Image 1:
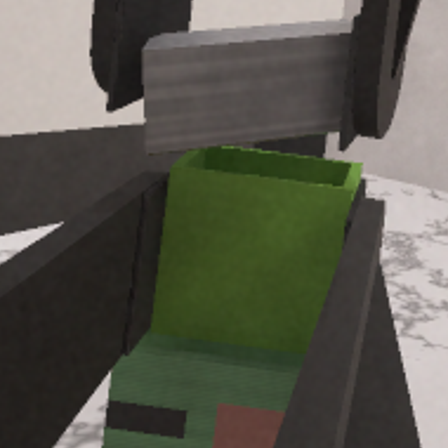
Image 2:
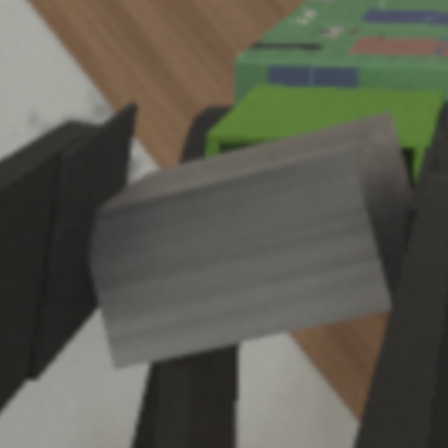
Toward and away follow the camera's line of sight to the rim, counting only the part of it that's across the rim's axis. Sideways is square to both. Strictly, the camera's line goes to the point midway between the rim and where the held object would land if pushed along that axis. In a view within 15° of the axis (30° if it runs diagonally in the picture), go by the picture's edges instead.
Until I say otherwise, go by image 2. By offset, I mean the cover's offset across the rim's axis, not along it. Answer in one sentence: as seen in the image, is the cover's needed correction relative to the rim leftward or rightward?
Its needed correction is rightward.

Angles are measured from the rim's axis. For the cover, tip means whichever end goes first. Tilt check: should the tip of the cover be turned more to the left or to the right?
left

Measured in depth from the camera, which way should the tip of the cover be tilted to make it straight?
Away from the camera

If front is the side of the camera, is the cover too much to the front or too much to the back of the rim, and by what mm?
Too much to the back, 2 mm.

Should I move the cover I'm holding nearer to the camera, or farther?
I should move it nearer.

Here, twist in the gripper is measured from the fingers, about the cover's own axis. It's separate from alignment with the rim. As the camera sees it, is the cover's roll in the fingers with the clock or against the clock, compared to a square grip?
against the clock

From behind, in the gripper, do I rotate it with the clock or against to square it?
with

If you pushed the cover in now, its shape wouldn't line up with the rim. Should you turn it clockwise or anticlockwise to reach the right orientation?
Turn it clockwise.

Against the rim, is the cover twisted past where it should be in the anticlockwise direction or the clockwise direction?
anticlockwise

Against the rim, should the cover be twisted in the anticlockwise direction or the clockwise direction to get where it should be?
clockwise
